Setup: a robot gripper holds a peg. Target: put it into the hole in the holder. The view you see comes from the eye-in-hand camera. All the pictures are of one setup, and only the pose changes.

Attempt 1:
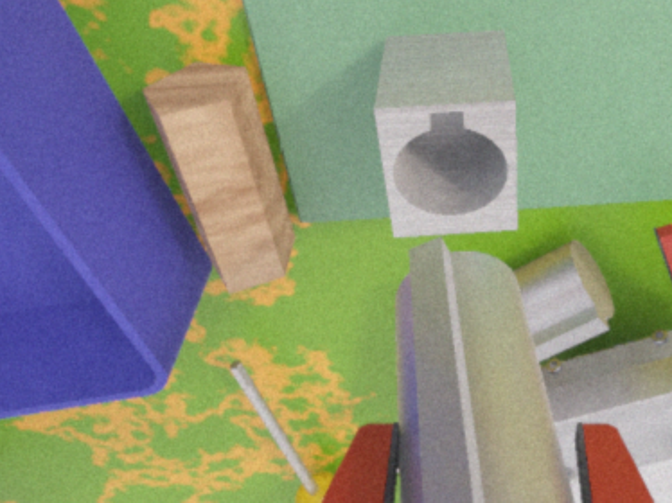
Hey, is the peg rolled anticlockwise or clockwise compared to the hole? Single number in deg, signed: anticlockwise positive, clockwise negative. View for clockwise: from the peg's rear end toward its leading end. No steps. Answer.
19
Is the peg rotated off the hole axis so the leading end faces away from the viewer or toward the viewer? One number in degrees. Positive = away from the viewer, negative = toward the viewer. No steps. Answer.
5

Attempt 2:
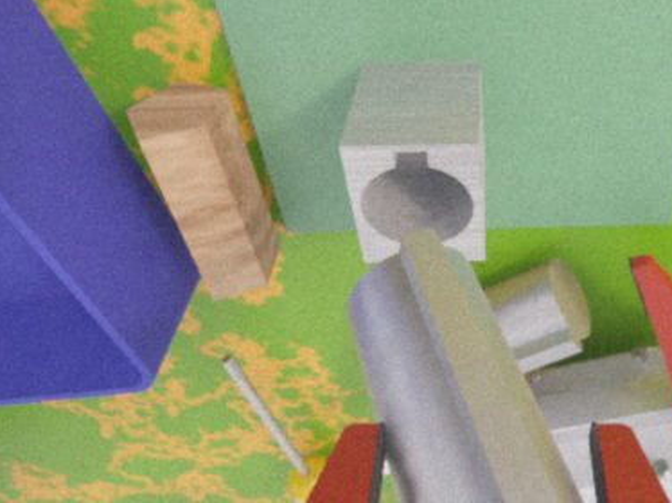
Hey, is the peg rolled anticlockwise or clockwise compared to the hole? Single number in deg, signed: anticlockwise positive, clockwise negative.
-10

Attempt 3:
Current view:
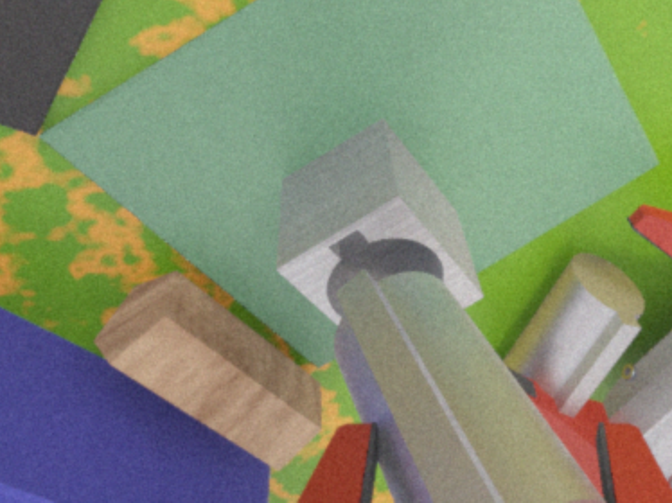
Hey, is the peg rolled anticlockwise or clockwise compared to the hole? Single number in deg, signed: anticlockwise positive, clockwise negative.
-1
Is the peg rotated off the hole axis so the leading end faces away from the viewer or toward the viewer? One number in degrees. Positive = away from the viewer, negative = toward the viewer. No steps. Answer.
7

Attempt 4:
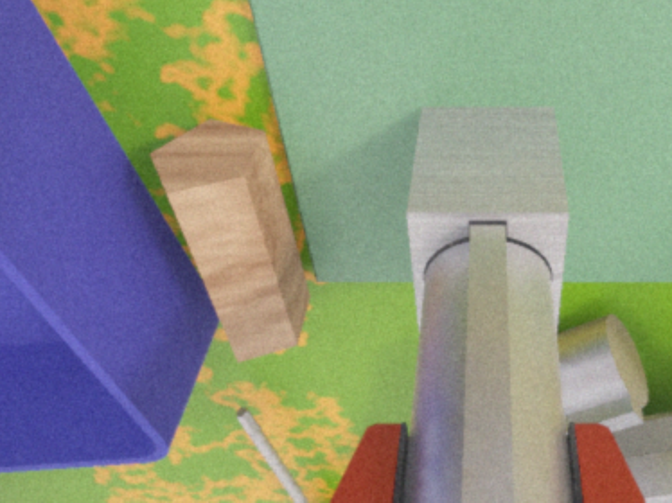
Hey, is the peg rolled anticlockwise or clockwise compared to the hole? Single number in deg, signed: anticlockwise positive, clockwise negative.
0
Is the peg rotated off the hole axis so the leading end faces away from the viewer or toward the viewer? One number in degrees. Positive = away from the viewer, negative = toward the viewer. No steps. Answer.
0

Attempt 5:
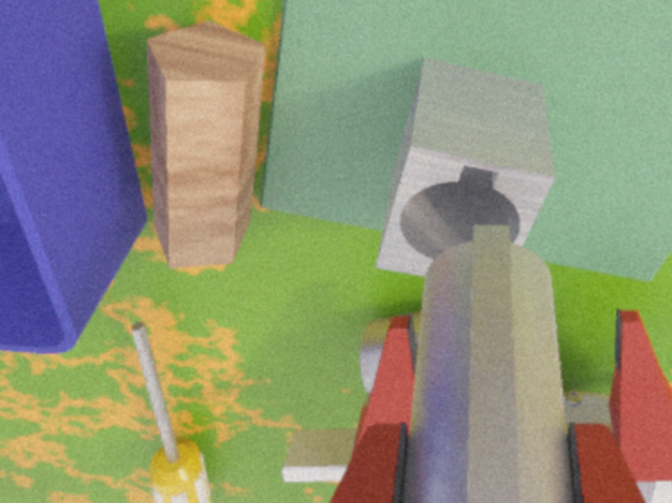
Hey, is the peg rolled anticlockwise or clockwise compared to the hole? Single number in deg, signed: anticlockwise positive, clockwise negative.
14
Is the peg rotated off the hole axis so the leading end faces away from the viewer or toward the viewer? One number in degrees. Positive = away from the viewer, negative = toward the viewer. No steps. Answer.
0

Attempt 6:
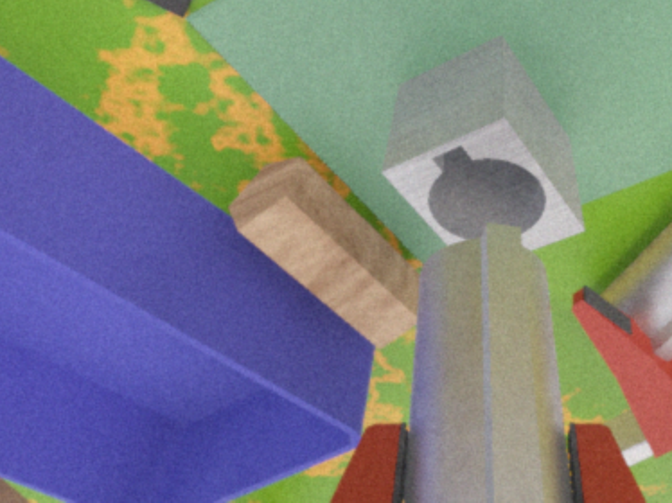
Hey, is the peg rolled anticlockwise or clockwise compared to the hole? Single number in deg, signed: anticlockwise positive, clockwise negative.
-43
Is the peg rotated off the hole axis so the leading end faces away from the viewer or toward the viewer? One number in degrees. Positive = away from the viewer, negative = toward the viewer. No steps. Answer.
-2

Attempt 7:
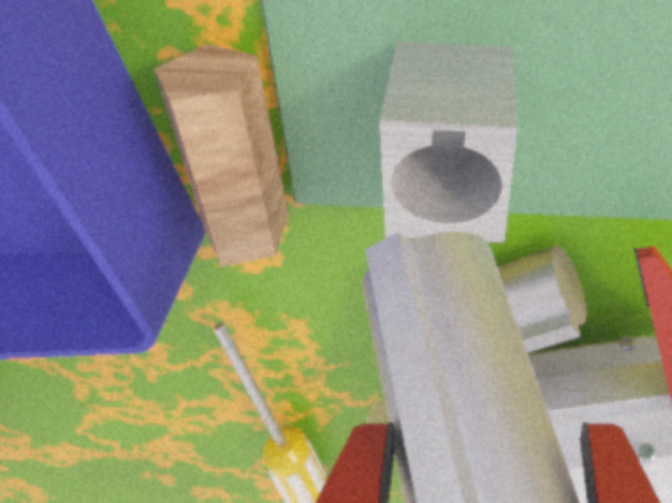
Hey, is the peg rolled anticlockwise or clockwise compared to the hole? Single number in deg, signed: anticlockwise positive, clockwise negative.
31
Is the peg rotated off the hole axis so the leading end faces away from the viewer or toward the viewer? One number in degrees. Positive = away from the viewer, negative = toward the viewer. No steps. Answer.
-9
